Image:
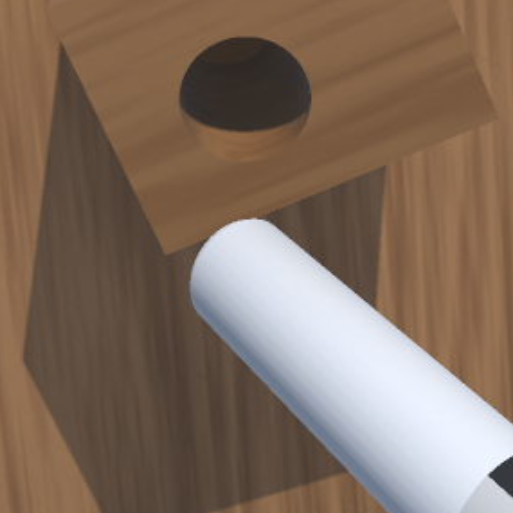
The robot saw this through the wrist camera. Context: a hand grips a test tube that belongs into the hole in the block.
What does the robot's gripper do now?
Tilt the test tube's back end 29° to the left and 13° toward the viewer, pivoting on its tip. Shift the test tube 4.6 mm to the right and 16.0 mm toward the viewer. Then push it straight in.

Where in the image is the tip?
[233, 266]

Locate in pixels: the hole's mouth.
[244, 99]

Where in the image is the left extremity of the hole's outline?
[180, 110]

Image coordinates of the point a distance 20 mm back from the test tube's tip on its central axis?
[355, 380]

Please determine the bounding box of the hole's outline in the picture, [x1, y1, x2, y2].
[179, 36, 311, 161]

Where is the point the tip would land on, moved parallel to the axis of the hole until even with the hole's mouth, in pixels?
[229, 236]
